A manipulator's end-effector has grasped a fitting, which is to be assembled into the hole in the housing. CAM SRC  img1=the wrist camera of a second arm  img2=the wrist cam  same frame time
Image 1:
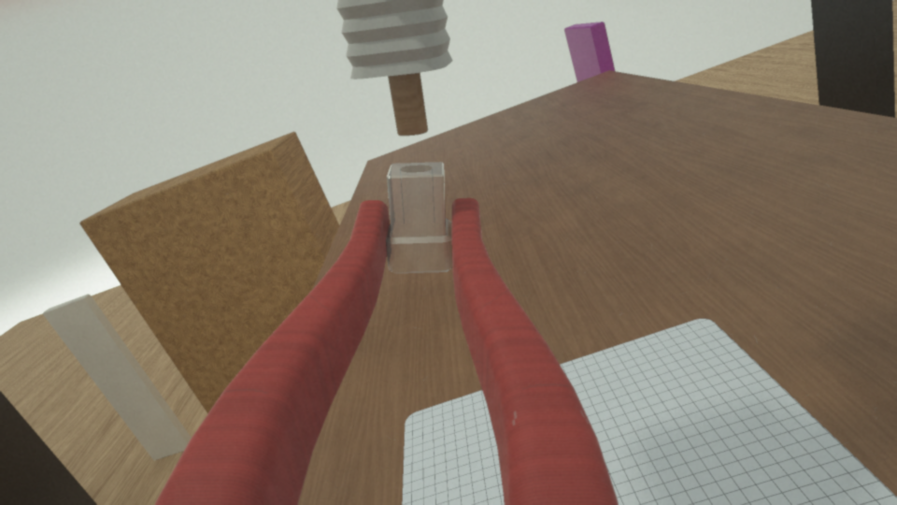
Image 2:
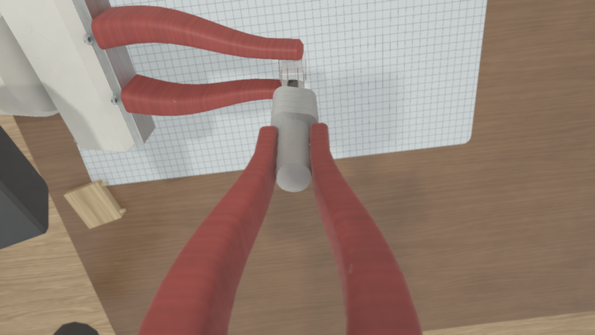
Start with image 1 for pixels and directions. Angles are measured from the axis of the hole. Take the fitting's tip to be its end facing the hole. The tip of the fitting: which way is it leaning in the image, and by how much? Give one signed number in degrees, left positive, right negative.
-5°

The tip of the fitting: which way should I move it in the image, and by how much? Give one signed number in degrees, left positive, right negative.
5°
